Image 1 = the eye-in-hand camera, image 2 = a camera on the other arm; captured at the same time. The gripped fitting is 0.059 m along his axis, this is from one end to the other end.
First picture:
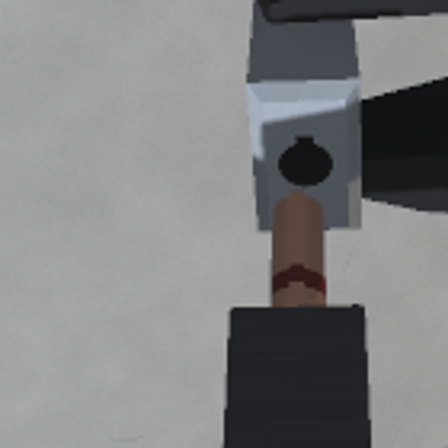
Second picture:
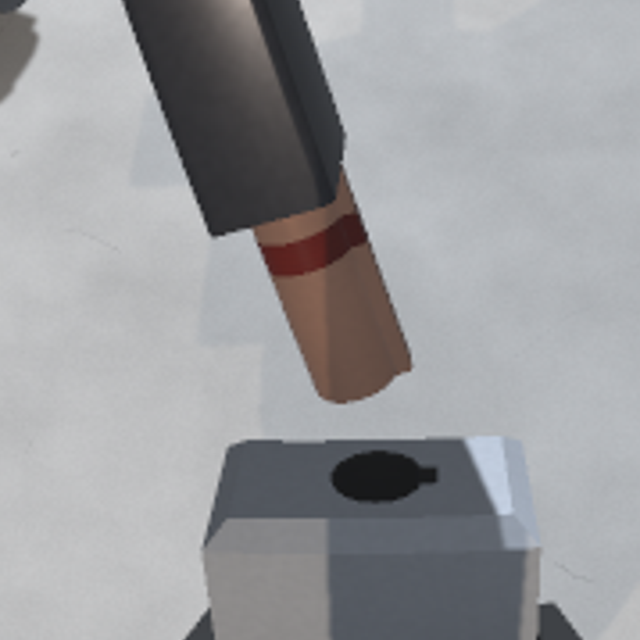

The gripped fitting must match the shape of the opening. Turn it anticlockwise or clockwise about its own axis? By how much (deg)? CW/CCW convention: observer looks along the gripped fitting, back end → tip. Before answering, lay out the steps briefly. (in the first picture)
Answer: Across its tip, its midline runs from (272, 210) to (323, 209)
Matched to the opening, that would run from (272, 210) to (323, 209)
So it's rolled about 0°
Answer: 0°
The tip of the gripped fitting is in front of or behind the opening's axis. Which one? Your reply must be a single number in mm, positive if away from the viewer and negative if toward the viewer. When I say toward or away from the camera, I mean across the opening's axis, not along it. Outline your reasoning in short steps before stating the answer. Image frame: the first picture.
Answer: The first picture: tip at (298, 210), opening at (305, 164)
The second picture: tip at (358, 380), opening at (377, 476)
Let g be the gap along the axis, d the offset away from the first picture's camera, and s the offset to the right in the first picture
s ≈ -1.0 mm
In the first picture it looks 5.7 mm out along the axis: 0.58 g + 0.82 d + 0.01 s = 5.7
In the second picture it looks 7.4 mm out along the axis: 0.82 g + 0.05 d - 0.58 s = 7.4
Solving: g = 8.2 mm, d = 1.1 mm
Answer: +1.1
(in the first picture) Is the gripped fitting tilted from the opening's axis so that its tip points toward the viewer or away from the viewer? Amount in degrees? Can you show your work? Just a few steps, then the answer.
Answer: Tip at (298, 210)
30 mm back along its center line: (298, 427)
If it were straight, that would be at (297, 385)
The difference has a component of 49.9 px away from the viewer
At about 6.0 px/mm, that's 49.9 / 6.0 = 8.3 mm
Its back end leans asin(8.3 / 30) = 16° that way, so its tip points toward the viewer
Answer: 16° toward
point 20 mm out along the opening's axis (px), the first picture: (306, 263)
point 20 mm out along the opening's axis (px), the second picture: (366, 244)
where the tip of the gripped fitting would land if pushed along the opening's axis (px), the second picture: (363, 469)
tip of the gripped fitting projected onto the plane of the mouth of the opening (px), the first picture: (298, 172)
